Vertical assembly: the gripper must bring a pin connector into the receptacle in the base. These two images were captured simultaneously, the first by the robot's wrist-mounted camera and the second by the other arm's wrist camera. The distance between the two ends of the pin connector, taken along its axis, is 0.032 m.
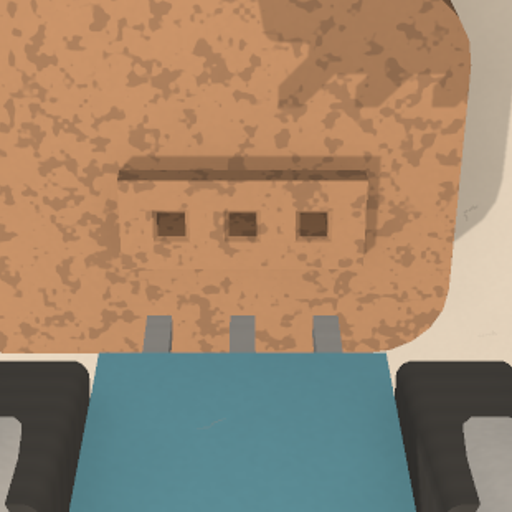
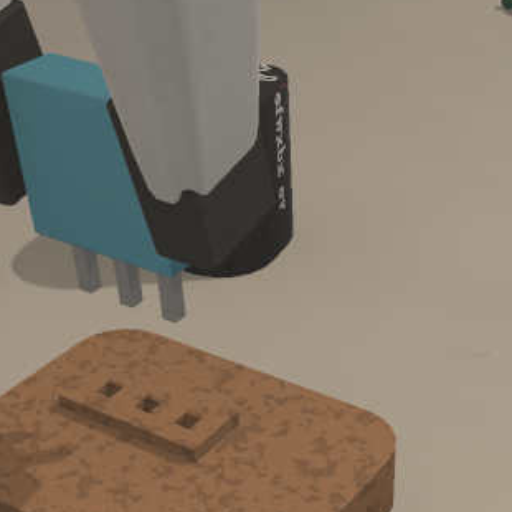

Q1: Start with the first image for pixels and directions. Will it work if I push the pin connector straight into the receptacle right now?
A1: Yes. It's lined up and straight, so push it straight in.
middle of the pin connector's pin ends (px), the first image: [242, 325]
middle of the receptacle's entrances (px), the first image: [242, 226]
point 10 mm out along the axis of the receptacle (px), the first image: [242, 277]
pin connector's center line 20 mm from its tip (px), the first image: [242, 477]
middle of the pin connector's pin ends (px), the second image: [131, 302]
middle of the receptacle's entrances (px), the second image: [147, 402]
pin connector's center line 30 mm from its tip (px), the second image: [100, 97]
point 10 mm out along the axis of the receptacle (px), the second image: [138, 349]
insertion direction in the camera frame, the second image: [0.01, 0.74, 0.68]
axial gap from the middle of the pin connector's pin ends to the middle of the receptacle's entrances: 18.2 mm
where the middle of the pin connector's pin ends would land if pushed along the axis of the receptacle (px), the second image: [147, 402]
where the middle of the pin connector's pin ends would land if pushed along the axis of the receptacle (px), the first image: [242, 226]
